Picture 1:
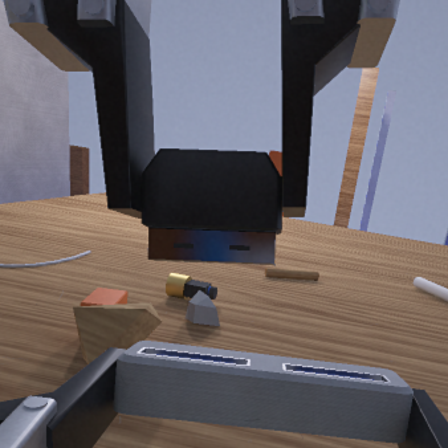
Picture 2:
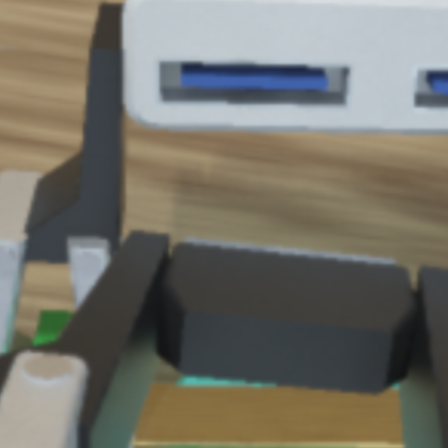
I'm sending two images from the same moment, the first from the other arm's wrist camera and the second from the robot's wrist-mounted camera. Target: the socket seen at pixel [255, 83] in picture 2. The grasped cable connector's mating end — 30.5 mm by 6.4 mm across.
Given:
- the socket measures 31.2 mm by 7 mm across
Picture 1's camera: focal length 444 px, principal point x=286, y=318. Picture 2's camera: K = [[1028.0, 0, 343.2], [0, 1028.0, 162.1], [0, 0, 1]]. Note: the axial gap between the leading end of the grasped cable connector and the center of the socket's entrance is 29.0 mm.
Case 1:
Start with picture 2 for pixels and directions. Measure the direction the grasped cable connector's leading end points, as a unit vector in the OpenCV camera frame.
[-0.04, -0.31, 0.95]

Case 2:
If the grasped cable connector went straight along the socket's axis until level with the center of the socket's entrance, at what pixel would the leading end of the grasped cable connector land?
x=276, y=190

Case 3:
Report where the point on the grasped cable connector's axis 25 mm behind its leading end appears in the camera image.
x=286, y=350

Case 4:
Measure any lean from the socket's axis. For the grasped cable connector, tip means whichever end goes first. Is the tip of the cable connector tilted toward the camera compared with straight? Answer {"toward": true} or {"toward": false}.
{"toward": false}

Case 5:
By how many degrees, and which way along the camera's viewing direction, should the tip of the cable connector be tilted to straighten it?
4° toward the camera

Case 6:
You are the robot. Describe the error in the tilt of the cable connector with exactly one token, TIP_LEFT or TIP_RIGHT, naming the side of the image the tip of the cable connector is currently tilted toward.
TIP_RIGHT

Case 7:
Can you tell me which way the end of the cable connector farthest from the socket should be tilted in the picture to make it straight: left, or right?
Right

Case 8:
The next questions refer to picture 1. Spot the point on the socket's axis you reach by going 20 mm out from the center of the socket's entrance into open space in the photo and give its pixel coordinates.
x=202, y=290

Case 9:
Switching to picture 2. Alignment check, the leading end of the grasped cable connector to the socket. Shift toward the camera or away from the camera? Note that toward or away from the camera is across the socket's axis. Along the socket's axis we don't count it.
Toward

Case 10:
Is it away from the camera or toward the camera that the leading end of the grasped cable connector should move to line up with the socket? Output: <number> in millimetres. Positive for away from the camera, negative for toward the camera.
-19.5

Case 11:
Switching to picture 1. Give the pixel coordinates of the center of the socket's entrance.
x=195, y=356

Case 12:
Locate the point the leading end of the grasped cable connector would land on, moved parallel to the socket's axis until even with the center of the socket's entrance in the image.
x=201, y=375

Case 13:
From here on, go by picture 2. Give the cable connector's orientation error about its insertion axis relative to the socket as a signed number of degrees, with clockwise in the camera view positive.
4°

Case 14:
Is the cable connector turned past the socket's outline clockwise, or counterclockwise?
clockwise

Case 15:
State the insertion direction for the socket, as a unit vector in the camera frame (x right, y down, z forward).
[-0.12, -0.37, 0.92]

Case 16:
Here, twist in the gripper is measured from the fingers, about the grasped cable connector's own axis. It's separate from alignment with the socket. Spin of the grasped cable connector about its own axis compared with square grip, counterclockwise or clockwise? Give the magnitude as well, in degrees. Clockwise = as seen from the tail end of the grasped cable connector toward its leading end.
0 degrees

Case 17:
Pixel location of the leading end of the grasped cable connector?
x=288, y=267

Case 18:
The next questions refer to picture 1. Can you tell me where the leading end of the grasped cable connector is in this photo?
x=213, y=262

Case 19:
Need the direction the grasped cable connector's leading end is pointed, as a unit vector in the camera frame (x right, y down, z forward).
[-0.04, 1.00, 0.08]

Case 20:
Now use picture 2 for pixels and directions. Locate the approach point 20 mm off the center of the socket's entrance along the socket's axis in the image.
x=260, y=124
